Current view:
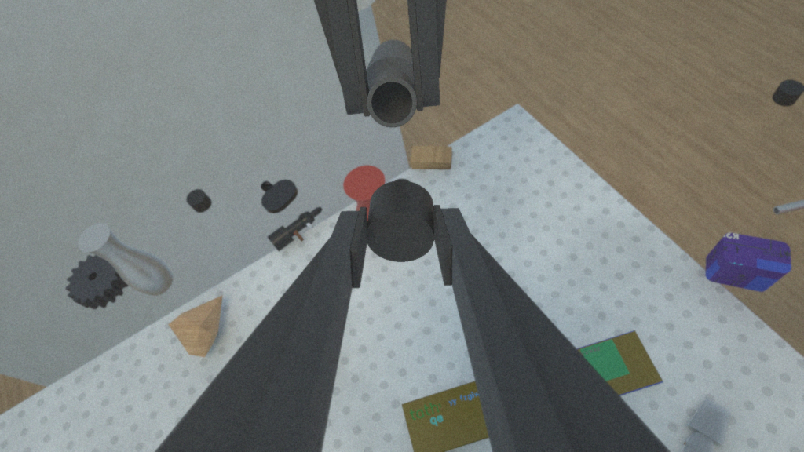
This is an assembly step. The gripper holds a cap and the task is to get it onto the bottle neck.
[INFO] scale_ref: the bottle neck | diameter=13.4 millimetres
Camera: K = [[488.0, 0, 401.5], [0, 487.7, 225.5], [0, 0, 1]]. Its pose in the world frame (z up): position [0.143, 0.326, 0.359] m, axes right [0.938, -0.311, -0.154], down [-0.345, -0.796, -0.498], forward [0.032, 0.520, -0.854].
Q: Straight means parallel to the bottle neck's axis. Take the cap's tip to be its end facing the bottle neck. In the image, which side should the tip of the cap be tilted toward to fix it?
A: Left
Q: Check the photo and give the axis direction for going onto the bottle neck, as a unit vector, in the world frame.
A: [0.16, 0.81, -0.57]
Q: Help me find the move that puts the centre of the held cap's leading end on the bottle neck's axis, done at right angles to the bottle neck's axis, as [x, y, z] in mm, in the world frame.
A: [6.1, 15.1, 23.2]
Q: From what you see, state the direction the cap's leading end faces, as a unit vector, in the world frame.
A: [0.29, 0.91, -0.30]
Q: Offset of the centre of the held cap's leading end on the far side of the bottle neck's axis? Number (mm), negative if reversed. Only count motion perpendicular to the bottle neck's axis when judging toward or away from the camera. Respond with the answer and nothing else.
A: 28.3
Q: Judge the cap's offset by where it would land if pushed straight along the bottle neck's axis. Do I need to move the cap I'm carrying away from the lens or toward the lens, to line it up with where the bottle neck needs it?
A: I need to move it toward the lens.
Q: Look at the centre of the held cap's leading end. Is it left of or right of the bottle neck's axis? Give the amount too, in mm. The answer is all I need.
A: Right, 2.5 mm
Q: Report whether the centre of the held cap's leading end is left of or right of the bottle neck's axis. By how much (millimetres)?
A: Right, 2.5 mm
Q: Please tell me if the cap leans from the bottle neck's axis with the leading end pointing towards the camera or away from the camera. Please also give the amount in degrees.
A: Towards, 18°
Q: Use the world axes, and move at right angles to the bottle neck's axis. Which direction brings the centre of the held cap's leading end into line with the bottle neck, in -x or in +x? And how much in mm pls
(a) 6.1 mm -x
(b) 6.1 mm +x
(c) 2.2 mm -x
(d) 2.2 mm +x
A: b
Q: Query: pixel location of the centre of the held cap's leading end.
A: [401, 205]
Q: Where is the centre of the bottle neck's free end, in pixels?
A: [392, 103]
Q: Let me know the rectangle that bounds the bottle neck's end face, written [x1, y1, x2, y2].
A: [367, 77, 416, 127]
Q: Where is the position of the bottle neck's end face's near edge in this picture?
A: [391, 77]
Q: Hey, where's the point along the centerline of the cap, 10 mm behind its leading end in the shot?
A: [400, 228]
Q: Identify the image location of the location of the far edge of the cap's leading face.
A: [402, 228]
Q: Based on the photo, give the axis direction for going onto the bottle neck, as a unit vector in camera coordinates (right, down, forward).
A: [-0.01, -0.41, 0.91]
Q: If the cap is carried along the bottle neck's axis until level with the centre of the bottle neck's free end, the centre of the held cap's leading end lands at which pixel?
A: [401, 201]
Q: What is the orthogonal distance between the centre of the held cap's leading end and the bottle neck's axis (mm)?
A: 28.4 mm
